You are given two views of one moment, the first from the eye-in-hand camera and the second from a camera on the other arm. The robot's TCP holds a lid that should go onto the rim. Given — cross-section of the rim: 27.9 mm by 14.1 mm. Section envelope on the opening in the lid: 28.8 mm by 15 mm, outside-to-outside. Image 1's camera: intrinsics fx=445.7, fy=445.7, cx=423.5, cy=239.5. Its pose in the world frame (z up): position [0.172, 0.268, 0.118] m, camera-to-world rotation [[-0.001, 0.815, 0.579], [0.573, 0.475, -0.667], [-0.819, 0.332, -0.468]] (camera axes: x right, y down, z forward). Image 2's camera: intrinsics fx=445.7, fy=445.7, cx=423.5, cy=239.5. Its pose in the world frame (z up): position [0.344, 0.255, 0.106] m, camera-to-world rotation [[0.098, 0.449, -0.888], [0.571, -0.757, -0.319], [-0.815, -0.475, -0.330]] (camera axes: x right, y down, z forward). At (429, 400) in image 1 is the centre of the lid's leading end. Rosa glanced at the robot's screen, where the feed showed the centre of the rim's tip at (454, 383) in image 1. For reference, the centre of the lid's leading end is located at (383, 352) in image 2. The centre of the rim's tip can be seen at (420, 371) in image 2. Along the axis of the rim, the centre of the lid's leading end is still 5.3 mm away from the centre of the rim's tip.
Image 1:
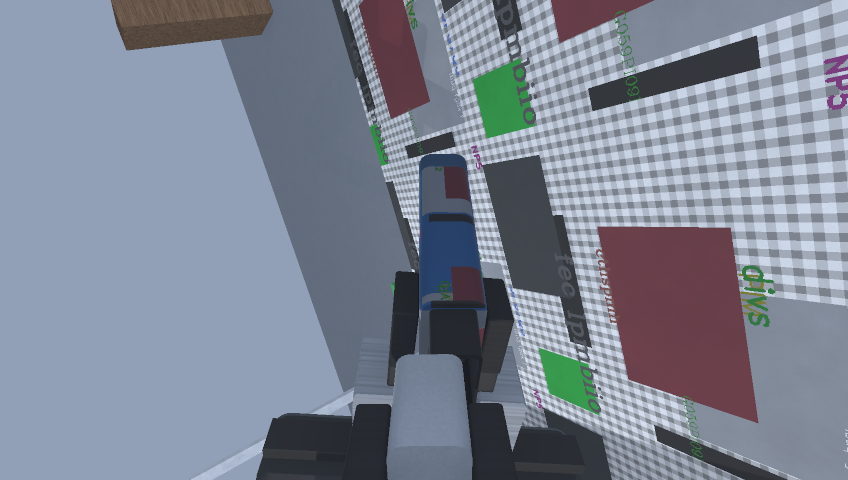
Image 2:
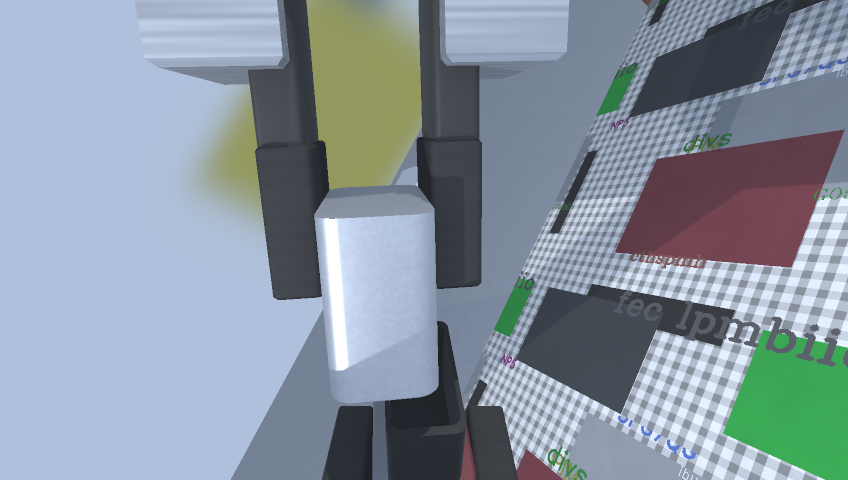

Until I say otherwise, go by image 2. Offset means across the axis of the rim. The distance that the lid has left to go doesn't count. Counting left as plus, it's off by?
7.0 mm
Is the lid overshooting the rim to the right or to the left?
left
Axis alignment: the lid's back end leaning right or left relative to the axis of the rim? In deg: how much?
left, 2°
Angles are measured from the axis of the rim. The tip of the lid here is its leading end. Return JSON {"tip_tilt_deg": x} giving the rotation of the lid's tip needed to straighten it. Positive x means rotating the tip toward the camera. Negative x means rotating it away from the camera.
{"tip_tilt_deg": -18}
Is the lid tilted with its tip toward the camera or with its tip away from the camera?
It's tilted 18° with its tip toward the camera.
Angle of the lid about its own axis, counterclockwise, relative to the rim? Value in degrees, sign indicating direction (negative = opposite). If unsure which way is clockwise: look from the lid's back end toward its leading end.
1
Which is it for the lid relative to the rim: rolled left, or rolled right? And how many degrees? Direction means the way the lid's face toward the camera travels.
right, 1°
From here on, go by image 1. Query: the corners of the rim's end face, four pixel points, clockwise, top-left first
(430, 355), (483, 355), (474, 408), (428, 408)
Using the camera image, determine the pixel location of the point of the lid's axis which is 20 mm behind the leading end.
(429, 462)
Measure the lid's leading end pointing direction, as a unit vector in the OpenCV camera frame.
[0.01, -0.40, 0.92]
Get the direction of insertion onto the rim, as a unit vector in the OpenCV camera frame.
[-0.01, -0.66, 0.75]
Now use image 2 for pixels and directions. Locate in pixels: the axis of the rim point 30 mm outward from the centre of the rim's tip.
(422, 242)
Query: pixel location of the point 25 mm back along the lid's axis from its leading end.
(375, 222)
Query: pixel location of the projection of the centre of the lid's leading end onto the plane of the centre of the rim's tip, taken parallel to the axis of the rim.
(384, 371)
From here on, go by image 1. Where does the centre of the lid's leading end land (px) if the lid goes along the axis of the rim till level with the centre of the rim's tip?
(429, 382)
